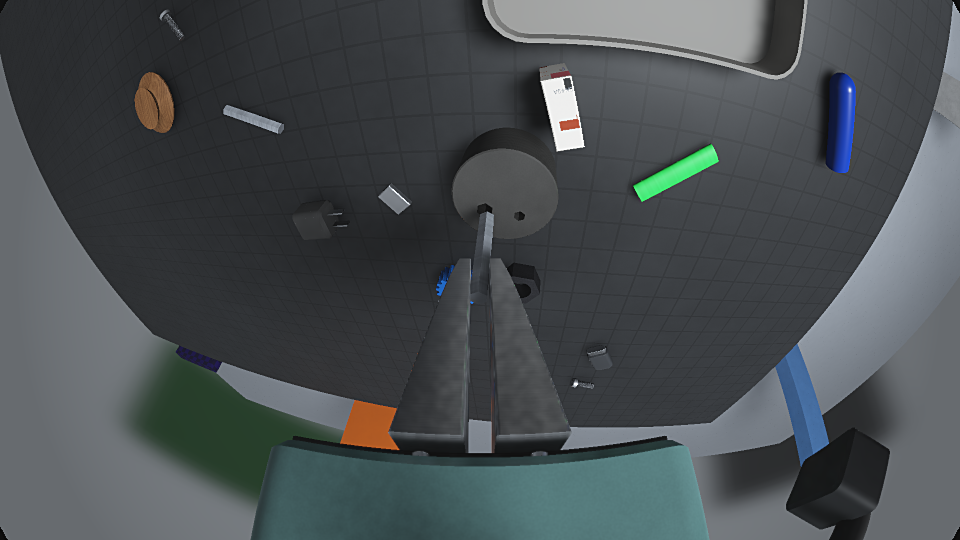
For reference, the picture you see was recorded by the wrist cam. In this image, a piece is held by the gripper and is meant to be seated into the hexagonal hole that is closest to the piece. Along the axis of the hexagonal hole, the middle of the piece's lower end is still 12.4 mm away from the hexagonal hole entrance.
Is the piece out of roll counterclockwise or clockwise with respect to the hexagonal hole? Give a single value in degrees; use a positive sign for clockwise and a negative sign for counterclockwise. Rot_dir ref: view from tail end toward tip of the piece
-6

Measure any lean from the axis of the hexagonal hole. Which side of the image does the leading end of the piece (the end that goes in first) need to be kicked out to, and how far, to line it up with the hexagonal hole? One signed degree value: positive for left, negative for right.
-3°

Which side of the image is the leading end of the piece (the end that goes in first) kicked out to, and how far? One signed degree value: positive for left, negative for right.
3°

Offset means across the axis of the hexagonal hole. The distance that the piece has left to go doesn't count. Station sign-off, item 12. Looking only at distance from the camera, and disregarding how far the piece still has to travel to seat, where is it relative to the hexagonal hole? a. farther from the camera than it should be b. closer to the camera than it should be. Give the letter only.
b

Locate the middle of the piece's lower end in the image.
(486, 217)

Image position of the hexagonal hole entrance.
(484, 210)

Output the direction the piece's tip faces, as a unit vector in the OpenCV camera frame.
[0.08, -0.72, 0.69]

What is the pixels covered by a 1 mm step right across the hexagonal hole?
1.5

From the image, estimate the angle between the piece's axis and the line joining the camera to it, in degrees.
38

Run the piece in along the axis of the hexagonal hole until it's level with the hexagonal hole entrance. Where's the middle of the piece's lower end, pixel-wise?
(489, 206)
